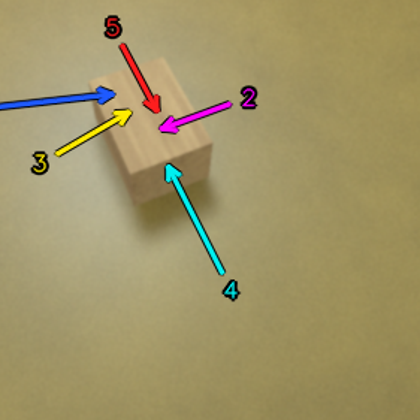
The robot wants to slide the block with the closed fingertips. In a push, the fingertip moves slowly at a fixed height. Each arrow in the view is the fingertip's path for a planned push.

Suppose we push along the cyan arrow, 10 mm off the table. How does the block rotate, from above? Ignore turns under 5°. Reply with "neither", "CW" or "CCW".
neither

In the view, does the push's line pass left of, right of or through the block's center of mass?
Through it

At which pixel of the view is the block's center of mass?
[149, 129]

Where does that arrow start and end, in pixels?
From [222, 272] to [168, 166]
